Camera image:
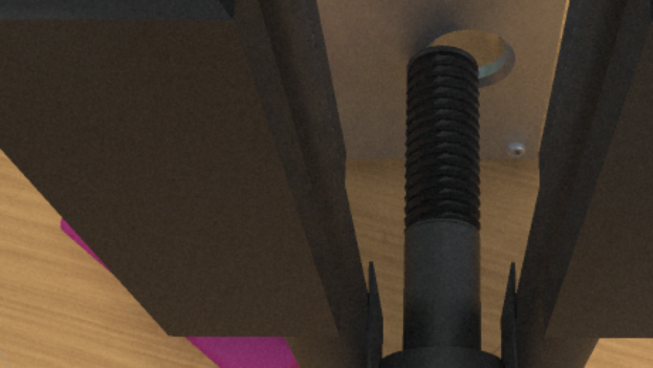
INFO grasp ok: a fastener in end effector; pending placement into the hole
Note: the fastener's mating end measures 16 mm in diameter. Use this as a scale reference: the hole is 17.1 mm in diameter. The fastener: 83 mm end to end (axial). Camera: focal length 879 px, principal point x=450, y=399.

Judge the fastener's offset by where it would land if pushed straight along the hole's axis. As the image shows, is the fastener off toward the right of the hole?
No
